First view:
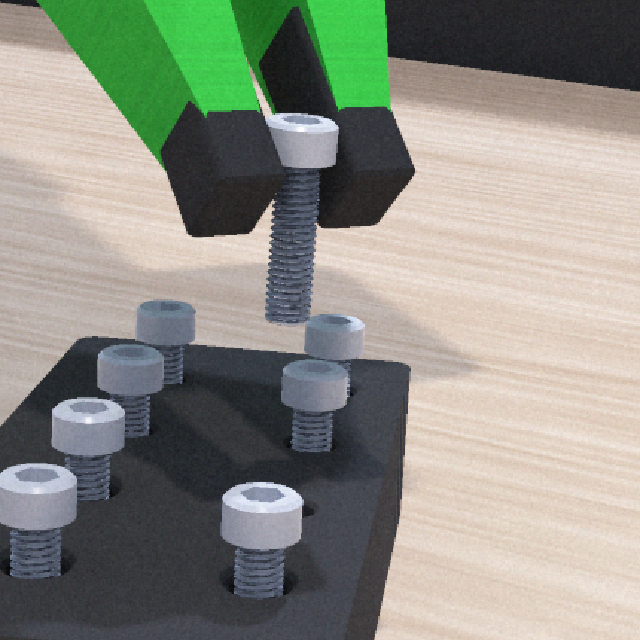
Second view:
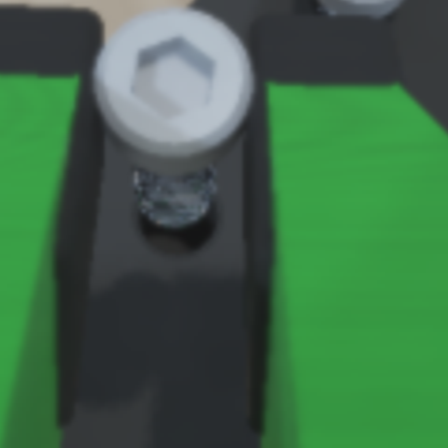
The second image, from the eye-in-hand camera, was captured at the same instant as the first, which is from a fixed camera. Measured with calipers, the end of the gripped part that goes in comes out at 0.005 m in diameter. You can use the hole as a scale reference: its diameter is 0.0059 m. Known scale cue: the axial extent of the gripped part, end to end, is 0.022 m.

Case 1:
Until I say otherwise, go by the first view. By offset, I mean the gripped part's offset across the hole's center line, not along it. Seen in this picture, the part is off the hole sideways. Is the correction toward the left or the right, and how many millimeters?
Toward the right, 1 mm

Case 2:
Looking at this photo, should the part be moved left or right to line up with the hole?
It should be moved right.

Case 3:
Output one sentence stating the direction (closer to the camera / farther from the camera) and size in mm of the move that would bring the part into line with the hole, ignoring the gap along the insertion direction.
Move it 2 mm closer to the camera.

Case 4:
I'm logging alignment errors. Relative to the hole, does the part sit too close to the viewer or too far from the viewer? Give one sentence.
It sits too far from the viewer.

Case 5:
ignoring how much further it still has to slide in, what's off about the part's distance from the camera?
it's too far

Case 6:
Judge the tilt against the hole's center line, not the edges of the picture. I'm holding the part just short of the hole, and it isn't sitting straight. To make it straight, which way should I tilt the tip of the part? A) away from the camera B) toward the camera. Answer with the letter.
B

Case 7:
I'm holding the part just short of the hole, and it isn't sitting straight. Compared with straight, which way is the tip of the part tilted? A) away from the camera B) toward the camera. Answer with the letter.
A

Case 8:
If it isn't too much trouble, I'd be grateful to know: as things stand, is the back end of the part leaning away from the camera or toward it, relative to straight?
Toward
